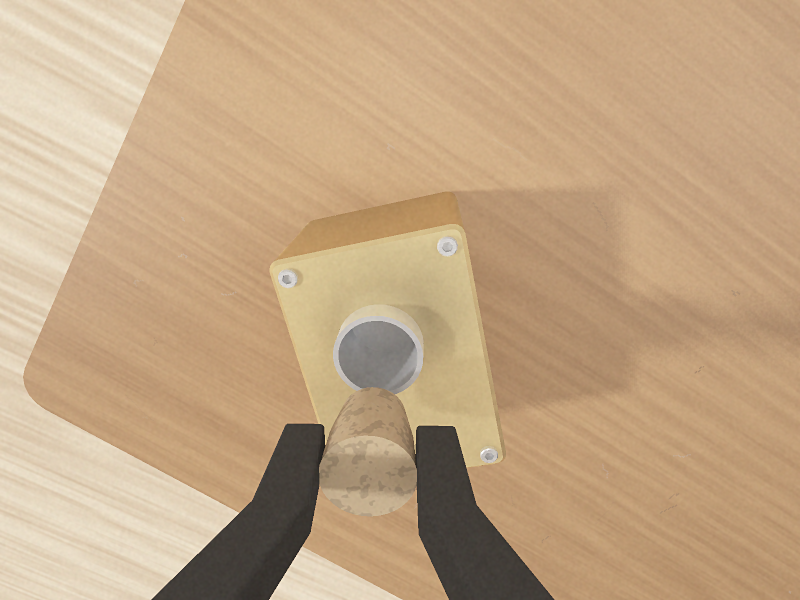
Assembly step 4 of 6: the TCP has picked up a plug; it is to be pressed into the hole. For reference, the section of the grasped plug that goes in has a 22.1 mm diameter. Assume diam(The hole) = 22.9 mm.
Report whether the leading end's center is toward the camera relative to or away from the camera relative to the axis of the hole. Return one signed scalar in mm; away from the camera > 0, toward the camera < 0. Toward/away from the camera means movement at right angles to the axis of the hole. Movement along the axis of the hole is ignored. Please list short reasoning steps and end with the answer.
Leading end at (373, 414), hole at (377, 357)
Gap along the axis ≈ 8.9 mm
Pushed straight in, it lands at (376, 397)
Its miss has a component of 40.0 px away from the camera
Scale that way ≈ 3.01 px/mm
Offset = 40.0 / 3.01 = 13.3 mm
Final answer: 13.3
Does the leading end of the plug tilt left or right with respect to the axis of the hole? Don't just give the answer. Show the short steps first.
Leading end at (373, 414)
20 mm back along its center line: (369, 460)
If it were straight, that would be at (365, 460)
The difference has a component of 3.6 px right
At about 4.07 px/mm, that's 3.6 / 4.07 = 0.9 mm
Its back end leans asin(0.9 / 20) = 3° that way, so its leading end points left
Final answer: Left
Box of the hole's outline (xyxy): [338, 320, 417, 392]
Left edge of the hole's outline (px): (338, 350)
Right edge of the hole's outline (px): (417, 364)
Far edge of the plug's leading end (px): (368, 440)
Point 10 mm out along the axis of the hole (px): (374, 374)
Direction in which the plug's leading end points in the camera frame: [0.02, -0.37, 0.93]
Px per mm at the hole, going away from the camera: 3.1
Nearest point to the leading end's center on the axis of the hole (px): (374, 372)
